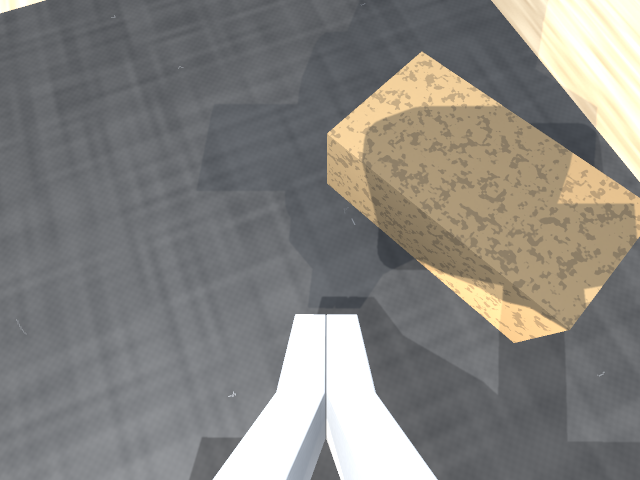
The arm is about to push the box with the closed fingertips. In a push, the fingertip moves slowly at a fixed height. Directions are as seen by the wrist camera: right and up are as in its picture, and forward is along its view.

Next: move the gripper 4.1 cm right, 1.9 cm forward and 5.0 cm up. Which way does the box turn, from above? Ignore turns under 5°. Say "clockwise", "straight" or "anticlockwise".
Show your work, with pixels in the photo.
The push goes from [326, 336] to [456, 159].
In the photo, it goes mostly up.
The center of mass is at [467, 194].
The push's line passes left of the center of mass.
Pushing up, left of the center of mass, turns it clockwise.
Answer: clockwise

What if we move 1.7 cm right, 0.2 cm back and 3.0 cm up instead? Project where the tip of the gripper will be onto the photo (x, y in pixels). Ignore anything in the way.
[393, 223]

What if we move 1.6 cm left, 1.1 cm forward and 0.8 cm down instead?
[271, 355]
